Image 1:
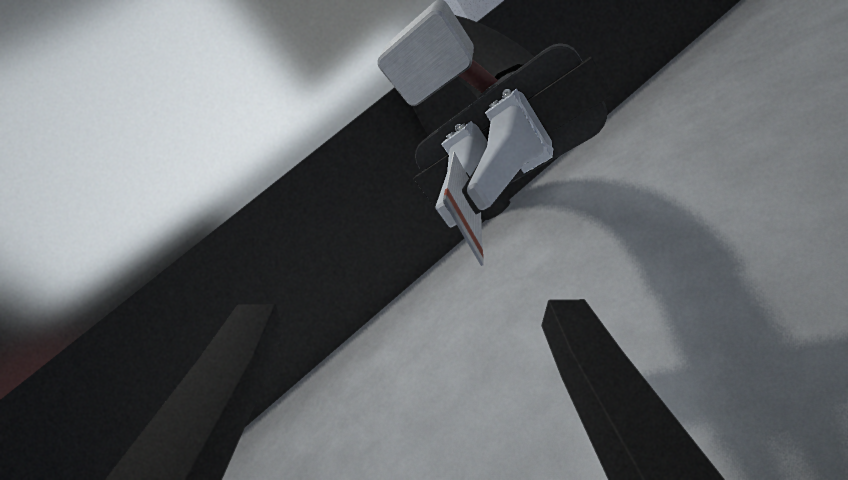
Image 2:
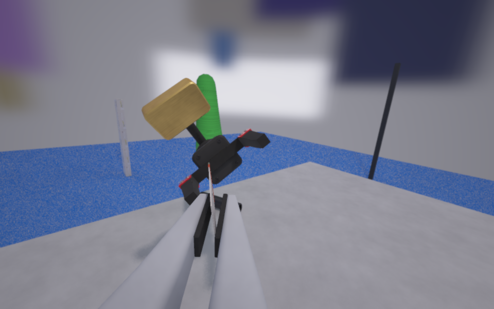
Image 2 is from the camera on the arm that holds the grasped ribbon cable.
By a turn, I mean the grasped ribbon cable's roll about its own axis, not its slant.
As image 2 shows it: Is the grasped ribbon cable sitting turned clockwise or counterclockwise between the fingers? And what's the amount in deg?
8° counterclockwise
